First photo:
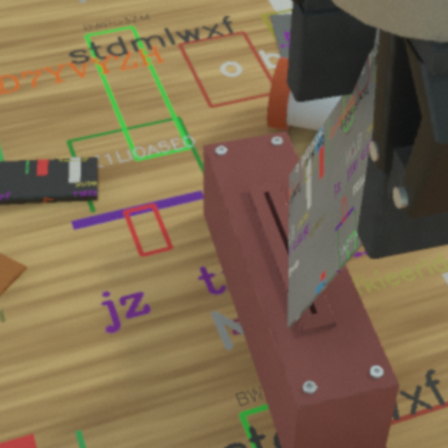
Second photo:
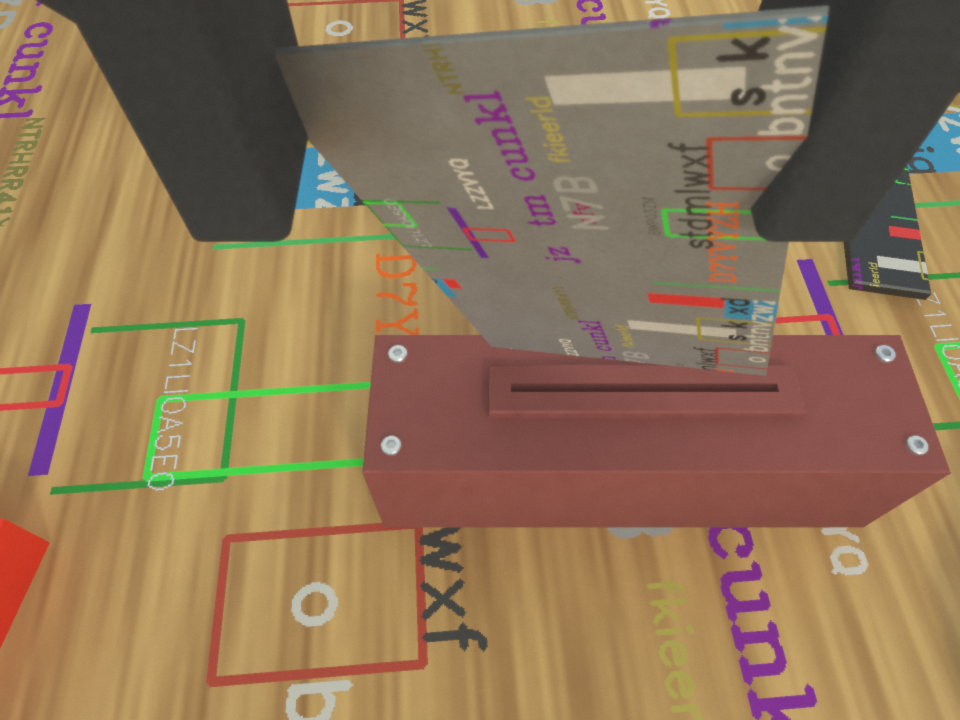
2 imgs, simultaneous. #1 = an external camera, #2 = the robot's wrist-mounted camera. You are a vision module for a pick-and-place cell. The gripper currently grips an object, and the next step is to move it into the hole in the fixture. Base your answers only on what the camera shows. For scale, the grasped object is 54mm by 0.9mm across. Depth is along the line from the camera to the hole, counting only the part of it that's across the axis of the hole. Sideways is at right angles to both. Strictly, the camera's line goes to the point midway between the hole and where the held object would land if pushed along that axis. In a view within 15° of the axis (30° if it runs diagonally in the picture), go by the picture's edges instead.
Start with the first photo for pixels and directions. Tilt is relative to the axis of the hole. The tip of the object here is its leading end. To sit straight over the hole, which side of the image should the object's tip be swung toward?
Right

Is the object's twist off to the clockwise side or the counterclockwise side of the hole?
clockwise

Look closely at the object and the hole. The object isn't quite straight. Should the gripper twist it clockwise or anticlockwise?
anticlockwise

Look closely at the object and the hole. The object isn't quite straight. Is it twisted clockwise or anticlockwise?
clockwise

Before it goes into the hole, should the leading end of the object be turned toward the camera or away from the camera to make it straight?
toward

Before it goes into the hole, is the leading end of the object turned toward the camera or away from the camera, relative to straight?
away

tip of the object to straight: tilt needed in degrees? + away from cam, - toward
-14°

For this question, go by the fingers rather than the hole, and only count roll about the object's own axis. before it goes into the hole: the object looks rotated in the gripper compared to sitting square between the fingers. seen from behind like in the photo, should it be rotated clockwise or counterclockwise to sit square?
counterclockwise

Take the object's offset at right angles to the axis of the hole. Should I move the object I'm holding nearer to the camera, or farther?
I should move it farther.
